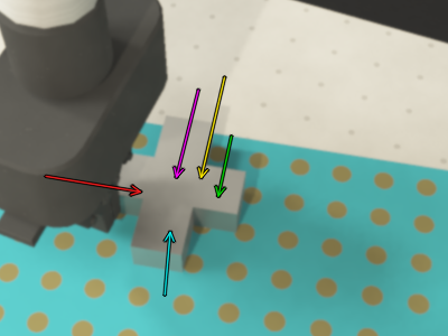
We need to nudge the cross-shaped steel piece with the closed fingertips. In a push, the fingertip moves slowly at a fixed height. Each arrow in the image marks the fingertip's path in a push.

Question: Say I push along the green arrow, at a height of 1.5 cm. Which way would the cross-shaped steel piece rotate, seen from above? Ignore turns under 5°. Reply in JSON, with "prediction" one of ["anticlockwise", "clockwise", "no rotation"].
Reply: {"prediction": "clockwise"}
